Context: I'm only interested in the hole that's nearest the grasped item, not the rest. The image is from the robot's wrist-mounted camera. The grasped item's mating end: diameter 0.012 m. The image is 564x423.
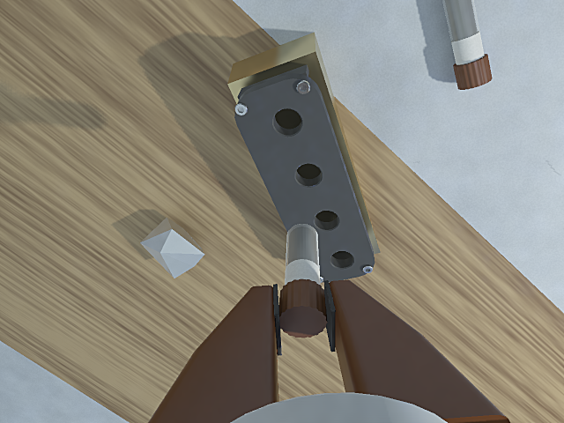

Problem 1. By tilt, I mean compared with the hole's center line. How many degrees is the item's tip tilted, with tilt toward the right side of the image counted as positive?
-3°
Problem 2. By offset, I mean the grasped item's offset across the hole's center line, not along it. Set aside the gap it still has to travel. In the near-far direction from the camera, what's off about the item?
It's too near the camera.
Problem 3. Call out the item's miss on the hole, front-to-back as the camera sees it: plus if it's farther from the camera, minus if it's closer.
-2 mm
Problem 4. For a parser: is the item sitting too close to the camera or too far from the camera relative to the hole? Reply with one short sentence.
It is too close to the camera.
